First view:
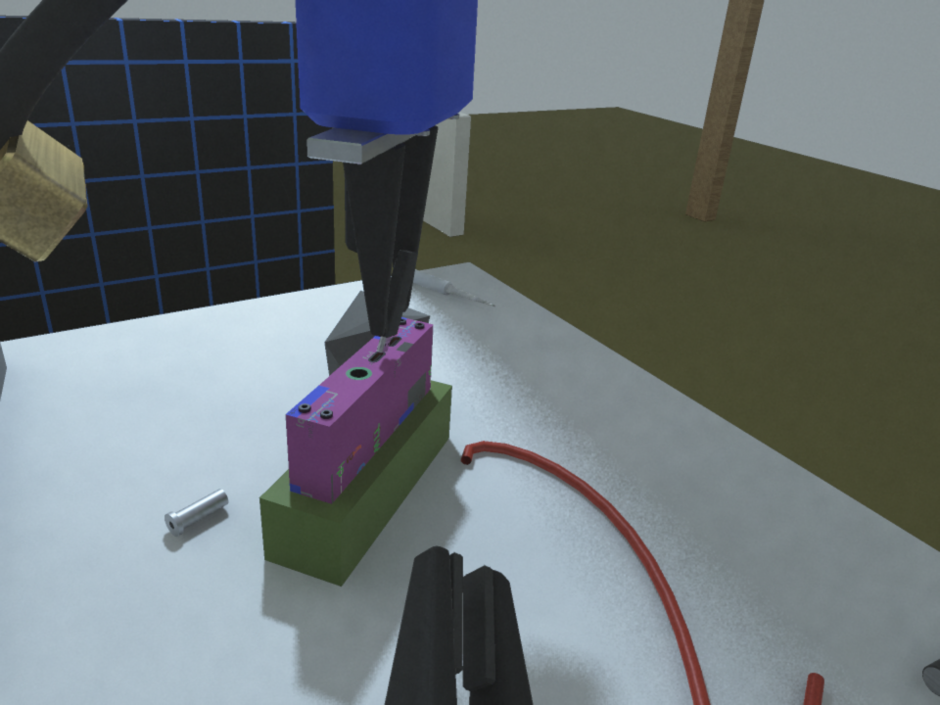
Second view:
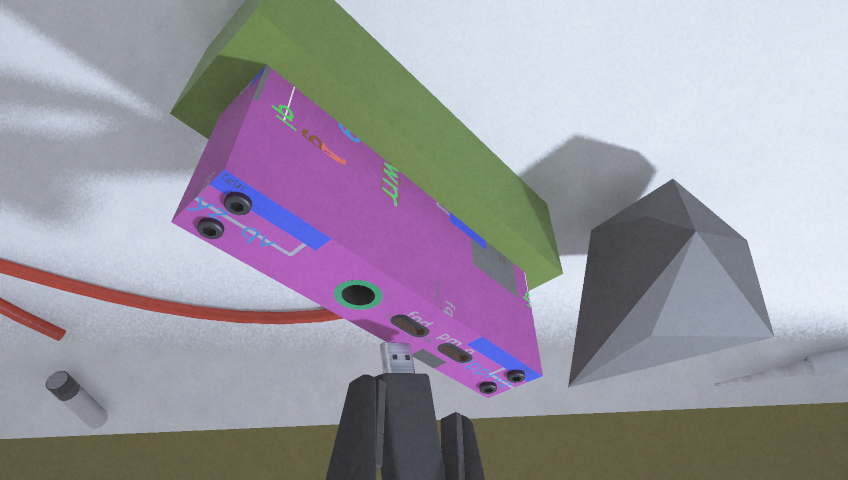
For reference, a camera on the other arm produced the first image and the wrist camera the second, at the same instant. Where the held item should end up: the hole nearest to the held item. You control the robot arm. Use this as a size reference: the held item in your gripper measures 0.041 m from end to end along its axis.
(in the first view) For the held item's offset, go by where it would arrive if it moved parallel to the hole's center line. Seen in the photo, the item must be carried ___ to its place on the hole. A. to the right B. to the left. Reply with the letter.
B

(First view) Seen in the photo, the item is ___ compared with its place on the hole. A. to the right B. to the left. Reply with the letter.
A

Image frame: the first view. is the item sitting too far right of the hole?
yes

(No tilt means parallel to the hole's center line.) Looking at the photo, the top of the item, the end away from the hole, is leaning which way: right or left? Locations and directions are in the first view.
right

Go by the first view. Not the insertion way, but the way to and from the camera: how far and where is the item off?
2.7 mm too close to the camera

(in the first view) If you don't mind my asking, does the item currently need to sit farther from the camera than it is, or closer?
farther

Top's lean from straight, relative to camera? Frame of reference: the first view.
15.9° away from the camera.

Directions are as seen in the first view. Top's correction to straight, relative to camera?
15.9° toward the camera.
